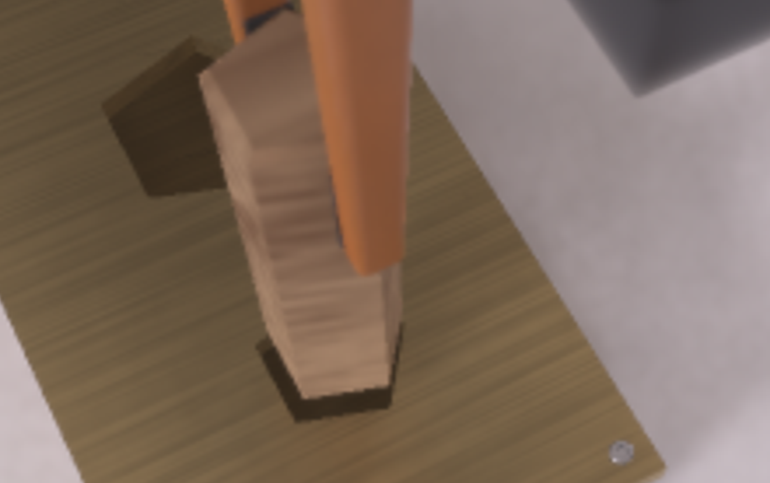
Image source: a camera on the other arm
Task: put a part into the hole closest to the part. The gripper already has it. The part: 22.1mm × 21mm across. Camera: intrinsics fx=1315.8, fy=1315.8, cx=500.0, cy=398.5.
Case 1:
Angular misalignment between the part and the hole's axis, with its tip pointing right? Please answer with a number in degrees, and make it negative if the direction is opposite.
0
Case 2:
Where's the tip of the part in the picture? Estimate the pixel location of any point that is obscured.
(338, 342)
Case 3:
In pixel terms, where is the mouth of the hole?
(333, 356)
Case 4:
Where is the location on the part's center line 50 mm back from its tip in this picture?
(312, 175)
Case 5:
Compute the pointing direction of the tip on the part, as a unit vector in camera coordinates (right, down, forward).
[-0.05, 0.38, 0.92]
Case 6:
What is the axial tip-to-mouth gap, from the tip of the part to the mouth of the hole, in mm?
4.4 mm
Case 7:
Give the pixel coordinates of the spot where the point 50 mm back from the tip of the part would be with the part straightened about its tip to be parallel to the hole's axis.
(313, 176)
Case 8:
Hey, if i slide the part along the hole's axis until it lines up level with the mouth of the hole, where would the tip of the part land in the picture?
(340, 353)
